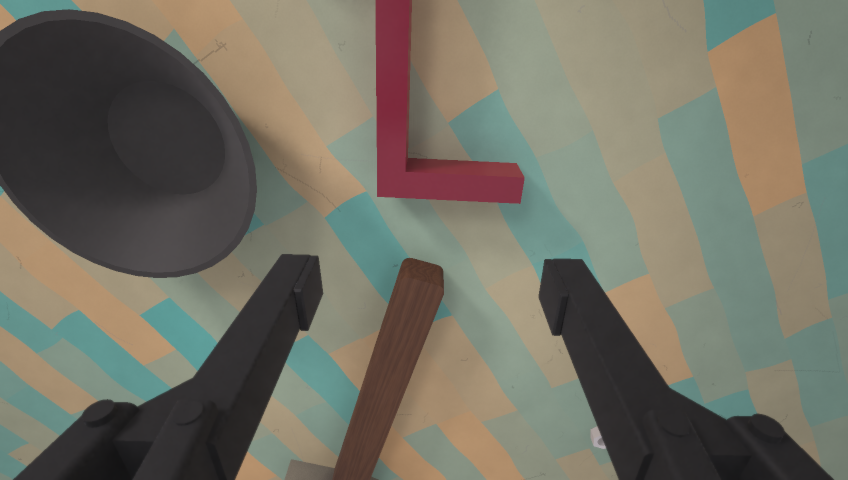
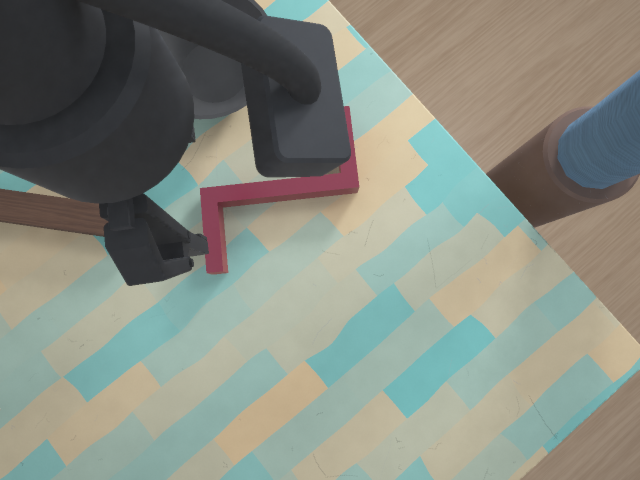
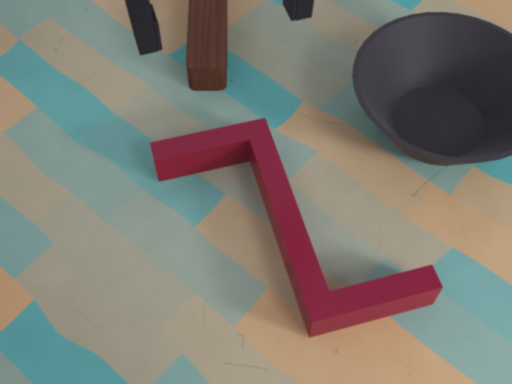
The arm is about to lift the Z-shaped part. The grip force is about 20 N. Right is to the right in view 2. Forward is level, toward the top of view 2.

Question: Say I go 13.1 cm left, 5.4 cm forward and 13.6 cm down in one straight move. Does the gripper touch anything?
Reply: Yes.
